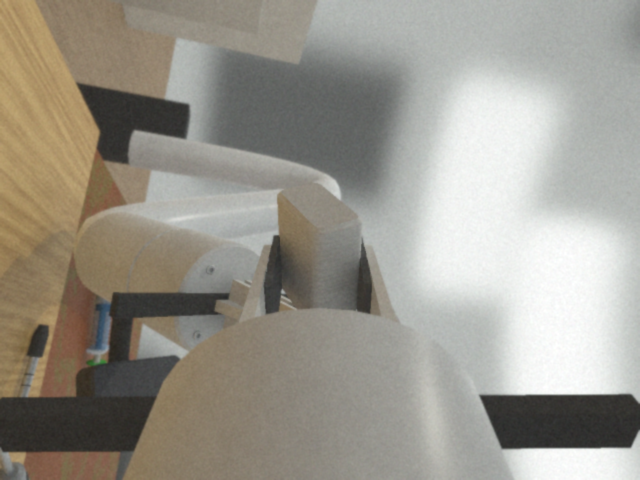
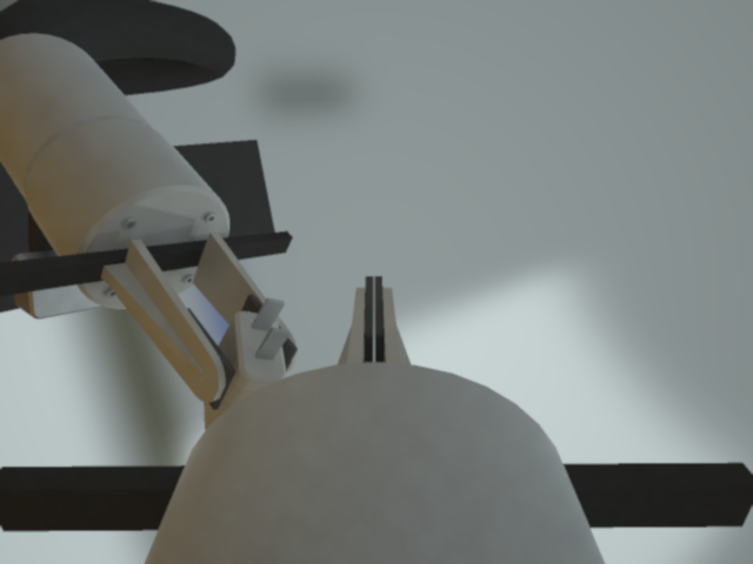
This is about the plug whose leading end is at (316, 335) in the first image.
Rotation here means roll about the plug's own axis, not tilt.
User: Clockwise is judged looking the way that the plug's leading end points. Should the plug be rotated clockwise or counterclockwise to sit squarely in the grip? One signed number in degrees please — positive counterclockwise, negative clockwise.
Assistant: -27
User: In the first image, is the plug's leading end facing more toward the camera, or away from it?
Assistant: away
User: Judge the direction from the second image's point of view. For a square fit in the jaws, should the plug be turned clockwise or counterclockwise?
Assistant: counterclockwise
